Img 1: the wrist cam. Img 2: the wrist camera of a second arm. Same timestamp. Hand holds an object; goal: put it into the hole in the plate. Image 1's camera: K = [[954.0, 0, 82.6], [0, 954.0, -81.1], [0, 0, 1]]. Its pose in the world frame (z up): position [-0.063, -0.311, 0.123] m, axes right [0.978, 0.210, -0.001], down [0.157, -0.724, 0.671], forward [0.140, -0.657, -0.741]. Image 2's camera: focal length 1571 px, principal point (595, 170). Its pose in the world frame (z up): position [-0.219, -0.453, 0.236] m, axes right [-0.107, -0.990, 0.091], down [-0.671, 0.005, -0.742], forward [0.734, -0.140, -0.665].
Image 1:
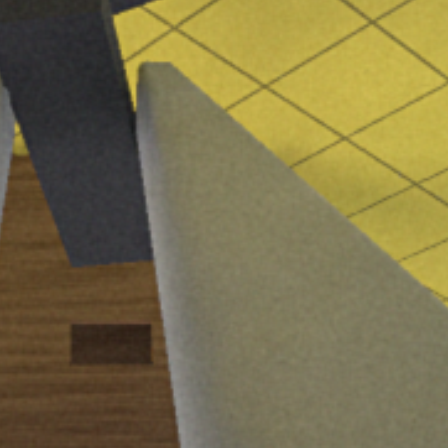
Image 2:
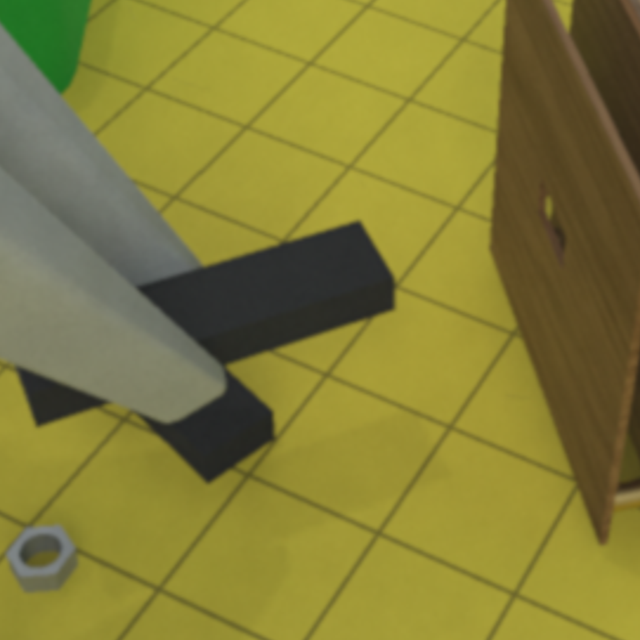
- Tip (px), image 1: (116, 240)
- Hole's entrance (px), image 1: (111, 342)
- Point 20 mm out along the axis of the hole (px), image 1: (114, 290)
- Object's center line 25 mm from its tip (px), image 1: (90, 155)
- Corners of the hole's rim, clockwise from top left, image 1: (70, 320), (151, 320), (153, 365), (69, 364)
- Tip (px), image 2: (377, 264)
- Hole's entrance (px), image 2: (551, 224)
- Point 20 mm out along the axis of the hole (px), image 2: (441, 241)
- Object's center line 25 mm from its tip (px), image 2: (237, 308)
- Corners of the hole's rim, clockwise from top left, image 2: (540, 178), (566, 237), (562, 271), (537, 211)
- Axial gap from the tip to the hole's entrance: 31 mm
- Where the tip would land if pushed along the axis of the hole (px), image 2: (550, 237)
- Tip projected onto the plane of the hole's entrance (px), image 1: (111, 325)

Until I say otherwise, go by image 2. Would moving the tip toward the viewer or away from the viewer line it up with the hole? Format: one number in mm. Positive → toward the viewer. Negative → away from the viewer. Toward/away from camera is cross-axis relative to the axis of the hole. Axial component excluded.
2

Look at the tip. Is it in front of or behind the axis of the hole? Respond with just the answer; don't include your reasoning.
Behind

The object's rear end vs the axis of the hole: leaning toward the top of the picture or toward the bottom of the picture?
Down

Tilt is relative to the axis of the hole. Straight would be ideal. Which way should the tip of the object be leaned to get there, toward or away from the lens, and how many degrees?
Toward the lens, 7°
